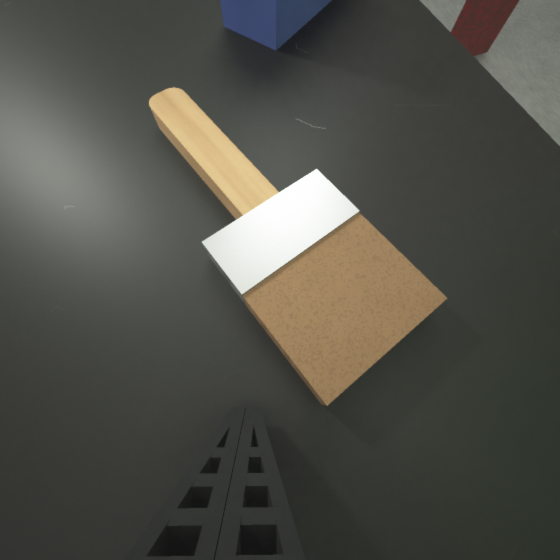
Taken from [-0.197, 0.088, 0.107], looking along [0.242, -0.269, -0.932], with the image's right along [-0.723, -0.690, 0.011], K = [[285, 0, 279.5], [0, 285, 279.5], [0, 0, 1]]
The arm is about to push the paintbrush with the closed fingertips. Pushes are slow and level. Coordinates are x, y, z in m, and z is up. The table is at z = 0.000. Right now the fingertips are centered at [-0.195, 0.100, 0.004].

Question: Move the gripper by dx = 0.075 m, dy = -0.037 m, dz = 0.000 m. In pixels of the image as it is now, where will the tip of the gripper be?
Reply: [186, 209]

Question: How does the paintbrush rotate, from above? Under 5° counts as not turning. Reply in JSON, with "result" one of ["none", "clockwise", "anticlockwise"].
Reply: {"result": "none"}

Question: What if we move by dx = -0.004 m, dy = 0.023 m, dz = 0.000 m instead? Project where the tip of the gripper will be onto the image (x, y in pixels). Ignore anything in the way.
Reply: [200, 485]

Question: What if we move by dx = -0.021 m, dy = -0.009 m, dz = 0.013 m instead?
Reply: [317, 446]

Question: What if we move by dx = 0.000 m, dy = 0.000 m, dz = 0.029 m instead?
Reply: [233, 422]
